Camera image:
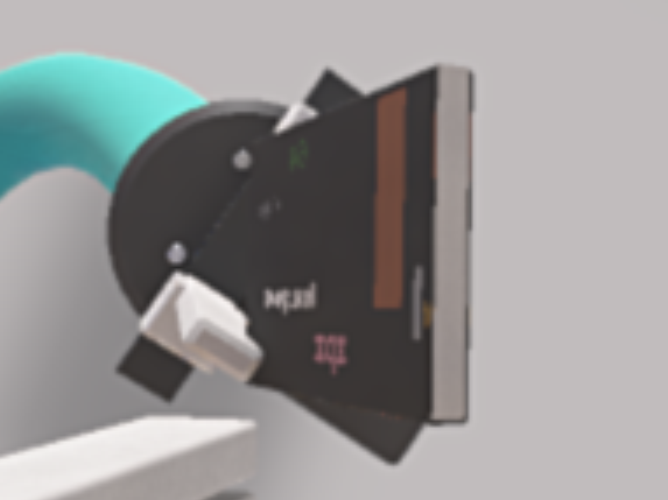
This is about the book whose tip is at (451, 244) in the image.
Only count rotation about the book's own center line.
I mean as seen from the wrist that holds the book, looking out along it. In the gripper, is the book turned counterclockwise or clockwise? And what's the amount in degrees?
Clockwise, 31°
